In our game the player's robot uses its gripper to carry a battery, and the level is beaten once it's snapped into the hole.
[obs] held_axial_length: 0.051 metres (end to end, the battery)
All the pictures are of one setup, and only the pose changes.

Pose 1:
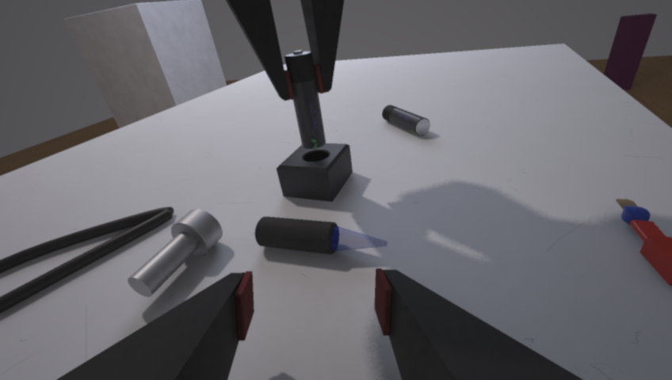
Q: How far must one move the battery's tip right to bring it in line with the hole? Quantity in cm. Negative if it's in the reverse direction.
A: 0.00
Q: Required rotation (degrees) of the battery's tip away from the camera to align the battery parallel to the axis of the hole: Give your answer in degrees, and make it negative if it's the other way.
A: 0
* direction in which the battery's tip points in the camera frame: [0.13, 0.85, 0.51]

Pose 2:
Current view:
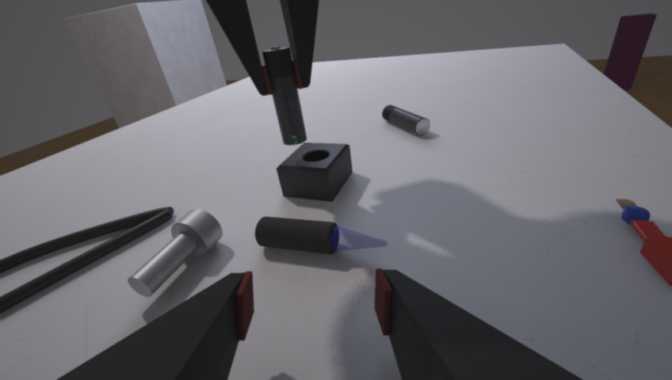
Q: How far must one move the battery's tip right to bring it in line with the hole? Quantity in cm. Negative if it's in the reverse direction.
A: 1.06
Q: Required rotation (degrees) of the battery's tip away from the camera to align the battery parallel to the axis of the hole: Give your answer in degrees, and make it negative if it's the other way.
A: 2
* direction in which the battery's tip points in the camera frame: [0.14, 0.87, 0.47]

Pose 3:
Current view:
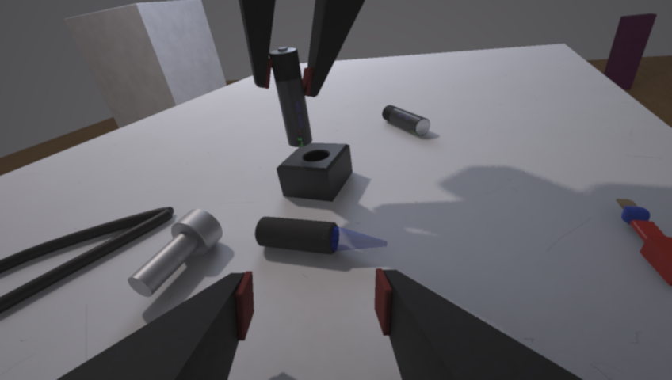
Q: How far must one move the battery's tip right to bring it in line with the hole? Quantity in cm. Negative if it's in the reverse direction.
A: 0.76
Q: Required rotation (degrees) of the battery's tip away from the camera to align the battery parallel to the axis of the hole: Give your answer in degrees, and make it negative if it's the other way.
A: -4
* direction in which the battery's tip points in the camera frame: [0.11, 0.82, 0.56]

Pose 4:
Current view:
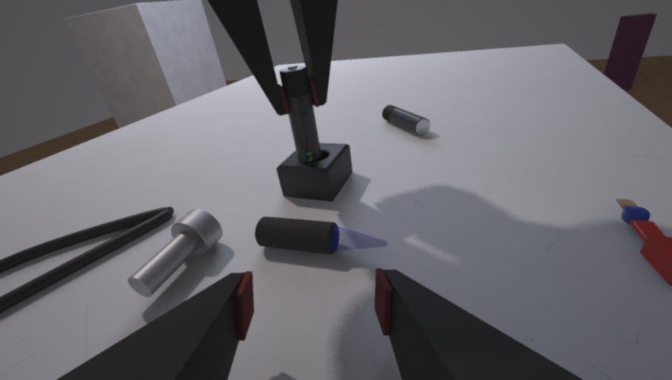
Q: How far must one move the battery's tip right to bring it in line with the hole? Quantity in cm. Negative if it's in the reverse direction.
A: 0.39
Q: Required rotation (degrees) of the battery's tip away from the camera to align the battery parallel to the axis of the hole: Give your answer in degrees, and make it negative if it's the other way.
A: 0
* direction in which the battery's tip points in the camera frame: [0.13, 0.85, 0.51]

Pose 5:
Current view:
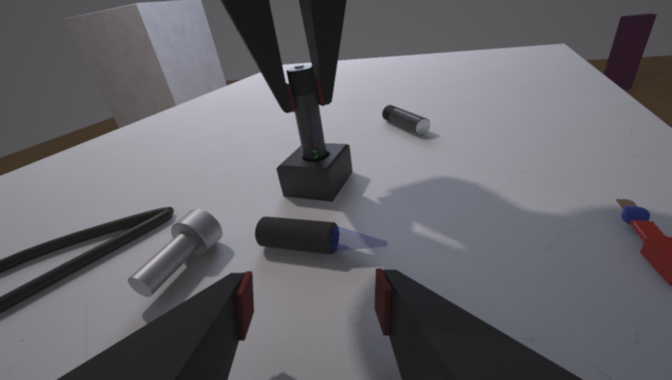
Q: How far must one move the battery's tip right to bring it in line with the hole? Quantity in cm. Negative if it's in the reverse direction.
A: 0.06
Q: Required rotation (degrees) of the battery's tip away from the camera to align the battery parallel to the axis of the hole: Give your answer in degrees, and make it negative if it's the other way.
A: 0
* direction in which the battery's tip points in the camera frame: [0.13, 0.85, 0.51]

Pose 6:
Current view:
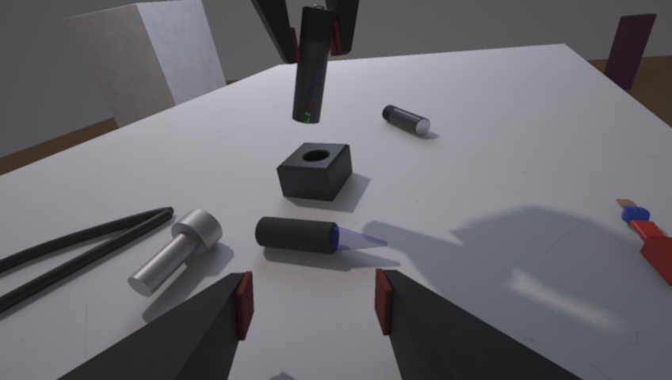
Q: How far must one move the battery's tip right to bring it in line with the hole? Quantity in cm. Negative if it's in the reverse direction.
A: 0.22
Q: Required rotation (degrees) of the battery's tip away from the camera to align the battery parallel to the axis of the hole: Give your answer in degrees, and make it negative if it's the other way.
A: 2
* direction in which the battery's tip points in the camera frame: [-0.16, 0.89, 0.44]

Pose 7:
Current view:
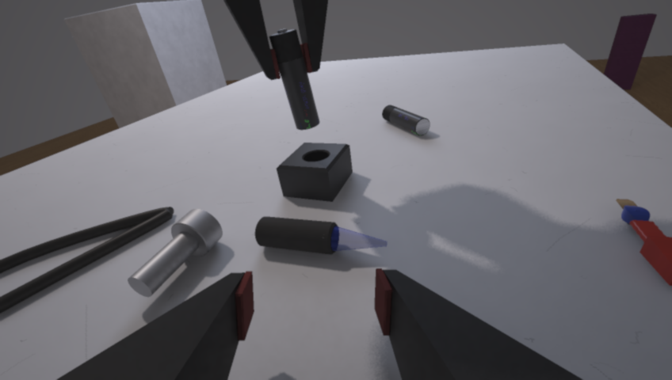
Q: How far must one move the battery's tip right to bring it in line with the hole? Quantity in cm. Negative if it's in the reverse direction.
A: 0.14
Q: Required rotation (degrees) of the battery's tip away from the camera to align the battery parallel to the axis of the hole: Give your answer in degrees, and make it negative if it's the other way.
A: 0
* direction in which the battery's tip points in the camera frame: [0.22, 0.83, 0.51]

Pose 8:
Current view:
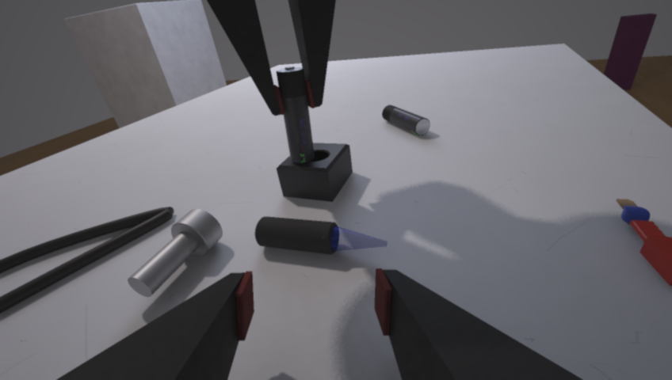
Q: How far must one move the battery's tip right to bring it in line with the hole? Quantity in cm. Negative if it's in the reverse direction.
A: 0.81
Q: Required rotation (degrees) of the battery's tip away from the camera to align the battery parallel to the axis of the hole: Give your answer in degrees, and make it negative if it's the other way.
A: 0
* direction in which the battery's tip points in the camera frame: [0.08, 0.87, 0.50]
